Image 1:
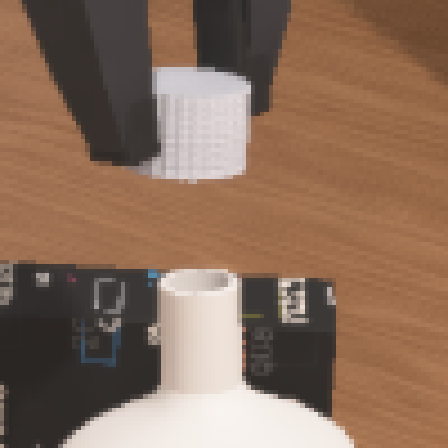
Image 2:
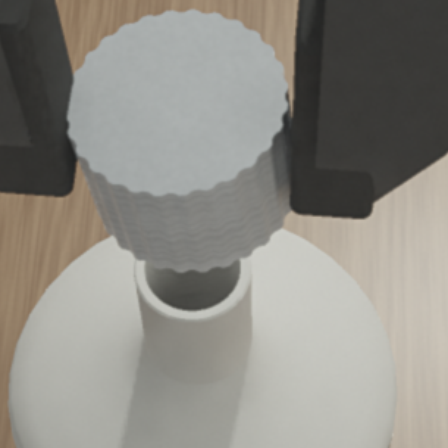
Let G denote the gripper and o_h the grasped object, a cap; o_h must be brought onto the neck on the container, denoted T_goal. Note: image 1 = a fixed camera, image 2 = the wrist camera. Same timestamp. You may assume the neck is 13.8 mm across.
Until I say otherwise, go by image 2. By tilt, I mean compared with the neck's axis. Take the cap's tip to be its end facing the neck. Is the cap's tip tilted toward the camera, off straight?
Yes.
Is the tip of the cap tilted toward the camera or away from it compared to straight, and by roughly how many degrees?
Toward the camera, 1.9°
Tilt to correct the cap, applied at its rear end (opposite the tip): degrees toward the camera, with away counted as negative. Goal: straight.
1.9°
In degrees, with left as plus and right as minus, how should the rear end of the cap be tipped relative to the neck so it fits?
-5.3°
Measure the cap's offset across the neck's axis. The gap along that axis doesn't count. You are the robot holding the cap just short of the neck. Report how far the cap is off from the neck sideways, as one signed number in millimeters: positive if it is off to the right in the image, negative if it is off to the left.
+1.2 mm
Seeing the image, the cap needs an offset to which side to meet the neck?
The left
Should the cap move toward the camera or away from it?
away
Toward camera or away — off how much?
1.4 mm toward the camera.
